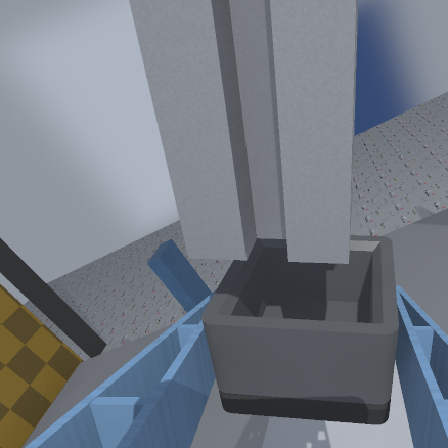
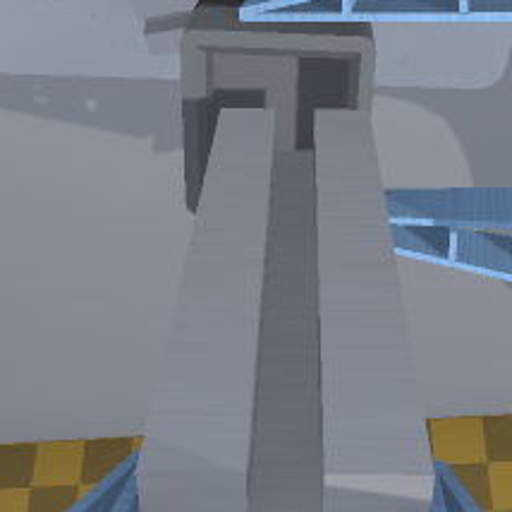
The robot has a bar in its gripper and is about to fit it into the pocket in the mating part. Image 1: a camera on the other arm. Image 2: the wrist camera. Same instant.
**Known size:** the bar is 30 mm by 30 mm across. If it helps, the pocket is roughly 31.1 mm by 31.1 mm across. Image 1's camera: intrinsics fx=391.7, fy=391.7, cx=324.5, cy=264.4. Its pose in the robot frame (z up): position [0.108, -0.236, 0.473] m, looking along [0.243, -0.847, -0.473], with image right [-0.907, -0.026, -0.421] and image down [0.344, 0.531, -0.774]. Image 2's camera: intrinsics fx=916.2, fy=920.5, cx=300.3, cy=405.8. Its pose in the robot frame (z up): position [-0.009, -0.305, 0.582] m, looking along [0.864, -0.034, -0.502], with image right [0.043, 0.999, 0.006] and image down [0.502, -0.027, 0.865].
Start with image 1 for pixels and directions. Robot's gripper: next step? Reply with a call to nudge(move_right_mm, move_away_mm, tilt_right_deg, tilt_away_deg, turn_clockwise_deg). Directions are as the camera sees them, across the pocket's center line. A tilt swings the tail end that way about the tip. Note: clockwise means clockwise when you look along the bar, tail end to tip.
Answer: nudge(5.8, 3.4, 0, 1, 1)
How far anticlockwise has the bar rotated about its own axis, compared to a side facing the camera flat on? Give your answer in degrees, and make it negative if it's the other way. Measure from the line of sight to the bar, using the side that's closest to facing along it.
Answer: -12
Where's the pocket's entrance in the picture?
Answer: (309, 273)
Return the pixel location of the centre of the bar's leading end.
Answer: (281, 224)
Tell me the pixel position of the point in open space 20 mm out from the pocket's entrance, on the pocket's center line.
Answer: (306, 196)
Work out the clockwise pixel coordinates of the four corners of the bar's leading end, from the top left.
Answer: (232, 195), (352, 198), (348, 263), (188, 258)
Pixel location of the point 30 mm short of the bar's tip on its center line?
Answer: (269, 70)
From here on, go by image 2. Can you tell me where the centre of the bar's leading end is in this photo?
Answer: (294, 180)
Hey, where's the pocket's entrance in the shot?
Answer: (276, 131)
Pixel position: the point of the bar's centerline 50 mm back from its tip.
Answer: (291, 295)
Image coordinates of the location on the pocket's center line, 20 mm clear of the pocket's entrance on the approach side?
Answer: (272, 165)
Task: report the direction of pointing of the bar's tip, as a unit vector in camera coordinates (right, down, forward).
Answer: [0.00, -0.58, 0.81]
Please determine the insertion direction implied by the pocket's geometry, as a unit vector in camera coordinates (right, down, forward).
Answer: [0.01, -0.59, 0.81]
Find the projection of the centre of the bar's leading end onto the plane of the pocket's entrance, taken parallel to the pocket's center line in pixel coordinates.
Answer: (295, 154)
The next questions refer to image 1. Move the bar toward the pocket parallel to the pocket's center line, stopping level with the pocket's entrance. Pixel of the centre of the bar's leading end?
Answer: (286, 282)
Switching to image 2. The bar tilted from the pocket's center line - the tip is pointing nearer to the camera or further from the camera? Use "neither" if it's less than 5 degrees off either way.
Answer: neither
